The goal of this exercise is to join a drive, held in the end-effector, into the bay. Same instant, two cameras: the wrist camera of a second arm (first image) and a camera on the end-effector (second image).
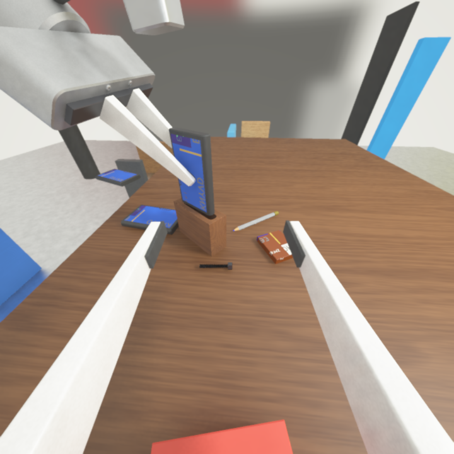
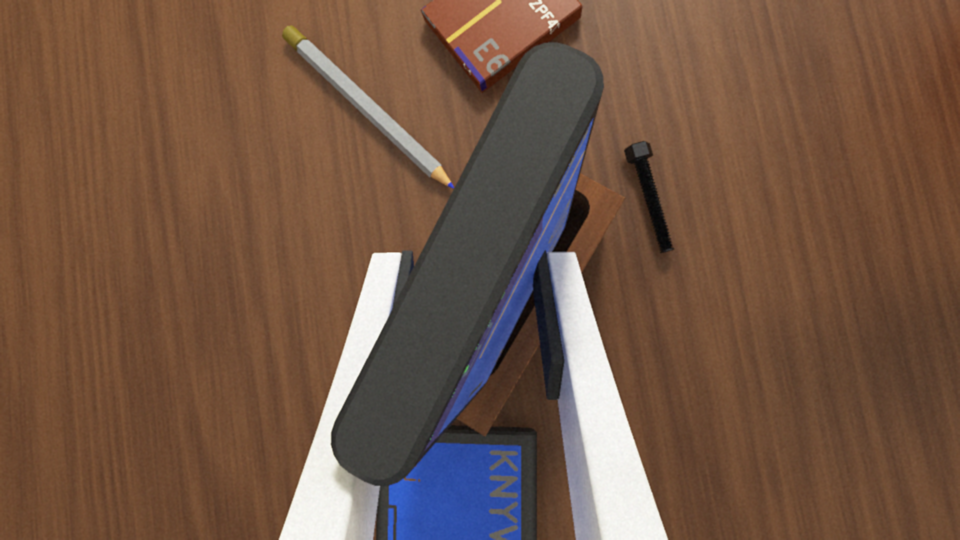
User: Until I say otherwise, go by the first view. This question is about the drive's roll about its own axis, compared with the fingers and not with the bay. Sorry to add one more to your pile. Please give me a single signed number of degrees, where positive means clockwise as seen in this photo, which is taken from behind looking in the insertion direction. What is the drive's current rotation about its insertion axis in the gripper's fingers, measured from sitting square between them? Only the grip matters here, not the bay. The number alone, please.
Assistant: 27.5
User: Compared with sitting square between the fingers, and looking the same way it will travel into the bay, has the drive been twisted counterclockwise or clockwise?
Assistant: clockwise
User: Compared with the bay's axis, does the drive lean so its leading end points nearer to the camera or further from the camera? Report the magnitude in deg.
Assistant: Further, 0.2°
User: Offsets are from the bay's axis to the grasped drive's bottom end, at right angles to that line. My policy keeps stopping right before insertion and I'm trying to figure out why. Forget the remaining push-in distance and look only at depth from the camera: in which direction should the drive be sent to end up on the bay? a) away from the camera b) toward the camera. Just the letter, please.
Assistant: b
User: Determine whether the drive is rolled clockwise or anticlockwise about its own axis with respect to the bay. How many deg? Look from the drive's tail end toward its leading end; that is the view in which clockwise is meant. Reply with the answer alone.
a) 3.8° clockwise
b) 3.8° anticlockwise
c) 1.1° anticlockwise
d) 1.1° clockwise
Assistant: b
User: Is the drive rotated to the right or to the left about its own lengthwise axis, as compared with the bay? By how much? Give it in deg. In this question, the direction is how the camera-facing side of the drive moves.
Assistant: Right, 3.8°
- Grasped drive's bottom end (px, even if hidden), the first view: (197, 207)
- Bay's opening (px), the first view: (199, 209)
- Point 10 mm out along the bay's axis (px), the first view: (198, 203)
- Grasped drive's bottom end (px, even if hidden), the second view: (508, 295)
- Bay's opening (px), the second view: (523, 281)
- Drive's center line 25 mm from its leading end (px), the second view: (503, 290)
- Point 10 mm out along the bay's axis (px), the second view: (522, 278)
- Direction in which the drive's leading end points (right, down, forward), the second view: [0.11, 0.09, 0.99]
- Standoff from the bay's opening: 0 mm
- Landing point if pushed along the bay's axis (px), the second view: (508, 295)
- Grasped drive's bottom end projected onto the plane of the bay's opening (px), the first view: (197, 207)
